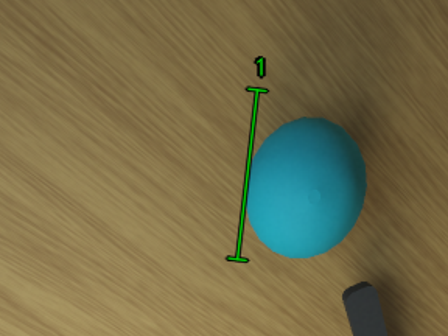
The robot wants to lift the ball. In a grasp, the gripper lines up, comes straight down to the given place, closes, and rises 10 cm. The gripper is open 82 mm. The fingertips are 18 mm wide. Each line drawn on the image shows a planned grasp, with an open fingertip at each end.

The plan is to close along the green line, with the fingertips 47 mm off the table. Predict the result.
It slips out as the fingers close.
